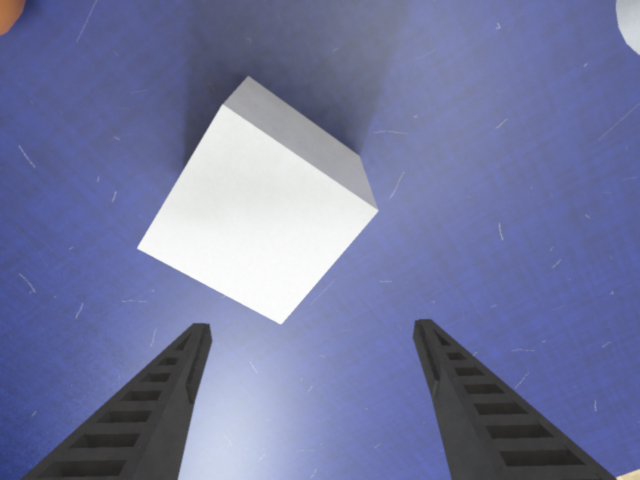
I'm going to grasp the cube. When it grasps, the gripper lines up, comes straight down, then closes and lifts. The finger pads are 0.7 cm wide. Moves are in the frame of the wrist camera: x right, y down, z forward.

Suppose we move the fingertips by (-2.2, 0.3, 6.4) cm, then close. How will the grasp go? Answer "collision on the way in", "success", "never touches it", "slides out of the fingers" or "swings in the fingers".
slides out of the fingers

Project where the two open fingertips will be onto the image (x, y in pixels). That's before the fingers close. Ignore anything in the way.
(199, 305) and (330, 303)

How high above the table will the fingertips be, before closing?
5.8 cm
